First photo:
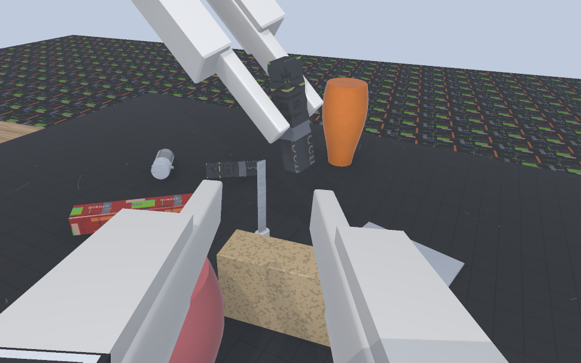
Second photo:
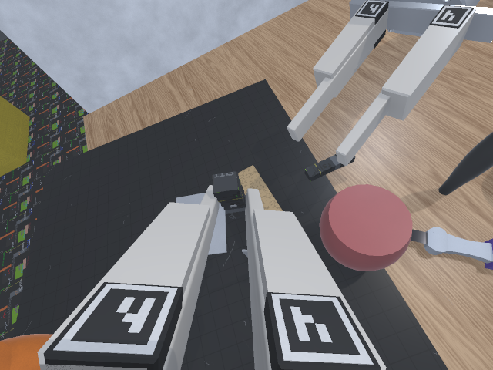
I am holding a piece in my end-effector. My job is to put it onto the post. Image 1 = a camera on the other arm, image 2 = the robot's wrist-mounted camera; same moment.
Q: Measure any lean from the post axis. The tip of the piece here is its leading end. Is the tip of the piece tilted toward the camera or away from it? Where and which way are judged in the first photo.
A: toward

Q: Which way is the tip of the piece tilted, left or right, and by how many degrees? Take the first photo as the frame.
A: Right, 10 degrees

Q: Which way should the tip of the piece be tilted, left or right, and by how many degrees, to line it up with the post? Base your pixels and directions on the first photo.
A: Left, 10 degrees

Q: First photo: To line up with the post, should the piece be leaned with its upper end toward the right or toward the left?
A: Its upper end should be leaned toward the right.

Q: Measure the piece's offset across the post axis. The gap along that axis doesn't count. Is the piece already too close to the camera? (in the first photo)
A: Yes

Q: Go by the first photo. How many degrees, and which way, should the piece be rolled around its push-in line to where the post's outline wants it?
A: 10° clockwise.

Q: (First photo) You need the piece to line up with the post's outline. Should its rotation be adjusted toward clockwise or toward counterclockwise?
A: It should be adjusted toward clockwise.

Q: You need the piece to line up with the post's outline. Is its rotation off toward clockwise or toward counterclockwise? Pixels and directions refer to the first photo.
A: It's off toward counterclockwise.

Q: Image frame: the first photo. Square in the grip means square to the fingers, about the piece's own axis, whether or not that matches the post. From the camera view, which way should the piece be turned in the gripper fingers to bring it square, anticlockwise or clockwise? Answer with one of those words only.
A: clockwise

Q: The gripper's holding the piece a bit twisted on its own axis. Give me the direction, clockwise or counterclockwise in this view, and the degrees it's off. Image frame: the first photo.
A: Counterclockwise, 10°

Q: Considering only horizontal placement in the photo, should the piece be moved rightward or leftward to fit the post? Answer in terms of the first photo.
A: It should be moved leftward.

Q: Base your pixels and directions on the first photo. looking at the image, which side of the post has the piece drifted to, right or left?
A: right

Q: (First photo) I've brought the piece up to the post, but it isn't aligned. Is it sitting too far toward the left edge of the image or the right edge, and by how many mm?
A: The right edge, 22.9 mm
